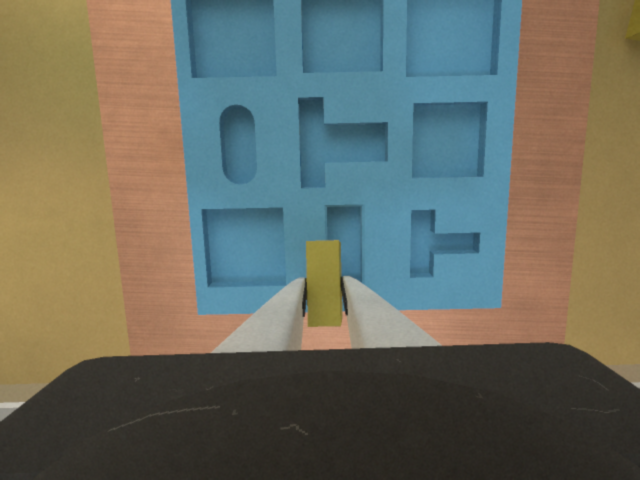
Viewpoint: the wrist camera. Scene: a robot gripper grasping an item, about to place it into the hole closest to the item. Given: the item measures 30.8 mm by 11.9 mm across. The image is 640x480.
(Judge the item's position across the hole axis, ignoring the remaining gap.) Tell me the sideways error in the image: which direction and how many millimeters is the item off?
Left, 8 mm
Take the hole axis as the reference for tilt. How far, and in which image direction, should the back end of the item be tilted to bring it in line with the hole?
5° to the right
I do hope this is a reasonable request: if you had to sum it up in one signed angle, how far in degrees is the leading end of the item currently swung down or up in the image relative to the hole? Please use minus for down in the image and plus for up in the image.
-14°
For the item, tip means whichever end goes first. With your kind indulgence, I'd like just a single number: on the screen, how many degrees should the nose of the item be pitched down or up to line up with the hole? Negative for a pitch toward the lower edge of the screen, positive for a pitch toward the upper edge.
+14°
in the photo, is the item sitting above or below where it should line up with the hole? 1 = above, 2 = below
2
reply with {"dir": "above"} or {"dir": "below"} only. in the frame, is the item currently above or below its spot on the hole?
{"dir": "below"}
